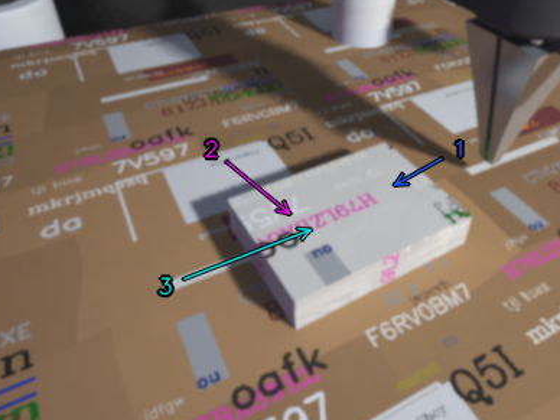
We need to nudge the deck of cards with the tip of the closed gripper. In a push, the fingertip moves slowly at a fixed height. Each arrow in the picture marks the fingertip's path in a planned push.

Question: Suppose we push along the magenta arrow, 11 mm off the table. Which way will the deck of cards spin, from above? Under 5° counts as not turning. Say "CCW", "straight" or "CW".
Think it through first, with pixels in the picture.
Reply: The push goes from (226, 161) to (289, 213).
In the picture, it goes mostly right.
The center of mass is at (347, 221).
The push's line passes below the center of mass.
Pushing right, below the center of mass, turns it counterclockwise.
Answer: CCW
